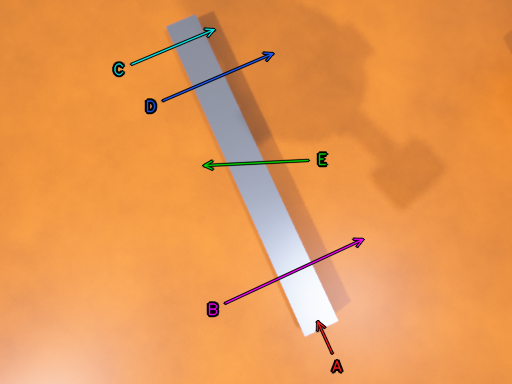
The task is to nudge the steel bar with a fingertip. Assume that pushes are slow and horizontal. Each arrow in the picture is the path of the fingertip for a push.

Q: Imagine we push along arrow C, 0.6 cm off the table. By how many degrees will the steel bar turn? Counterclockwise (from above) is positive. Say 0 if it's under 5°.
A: -14
